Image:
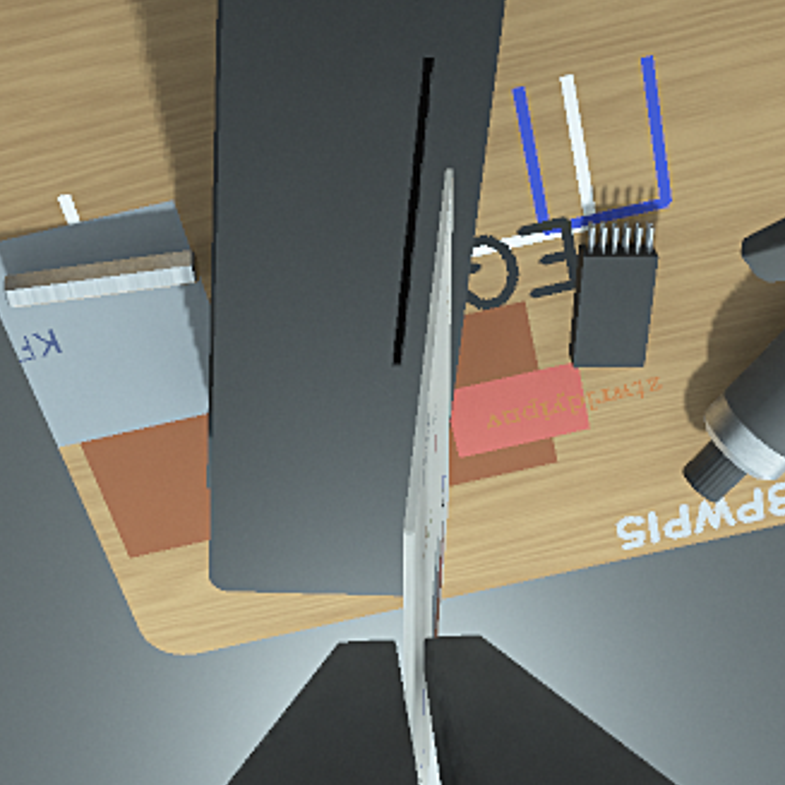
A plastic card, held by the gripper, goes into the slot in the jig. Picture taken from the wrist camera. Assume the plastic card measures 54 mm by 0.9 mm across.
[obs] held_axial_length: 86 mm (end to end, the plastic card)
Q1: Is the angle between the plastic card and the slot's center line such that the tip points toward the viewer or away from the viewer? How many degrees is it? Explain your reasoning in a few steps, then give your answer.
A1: Tip at (447, 344)
50 mm back along its center line: (429, 545)
If it were straight, that would be at (486, 560)
The difference has a component of 21.7 px toward the viewer
At about 6.76 px/mm, that's 21.7 / 6.76 = 3.2 mm
Its rear end leans asin(3.2 / 50) = 4° that way, so its tip points away from the viewer
Final answer: 4° away
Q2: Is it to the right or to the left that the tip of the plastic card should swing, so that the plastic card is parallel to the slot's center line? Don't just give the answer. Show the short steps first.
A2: Tip at (447, 344)
50 mm back along its center line: (429, 545)
If it were straight, that would be at (486, 560)
The difference has a component of 53.8 px to the left
At about 8.65 px/mm, that's 53.8 / 8.65 = 6.2 mm
Its rear end leans asin(6.2 / 50) = 7° that way, so its tip points to the right
Final answer: left
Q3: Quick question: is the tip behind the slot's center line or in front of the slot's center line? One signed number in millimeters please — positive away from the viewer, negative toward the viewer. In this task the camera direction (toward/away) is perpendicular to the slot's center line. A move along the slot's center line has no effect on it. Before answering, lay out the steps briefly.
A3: Tip at (447, 344), slot at (411, 221)
Gap along the axis ≈ 31.6 mm
Pushed straight in, it lands at (429, 249)
Its miss has a component of 30.8 px away from the viewer
Scale that way ≈ 5.54 px/mm
Offset = 30.8 / 5.54 = 5.6 mm
Final answer: 5.6
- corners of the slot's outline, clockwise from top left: (424, 64), (432, 64), (401, 359), (393, 359)
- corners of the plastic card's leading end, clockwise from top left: (446, 178), (452, 178), (448, 491), (442, 491)
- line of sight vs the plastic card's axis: 28°
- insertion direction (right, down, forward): [-0.08, -0.54, 0.84]
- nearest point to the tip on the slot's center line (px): (427, 314)
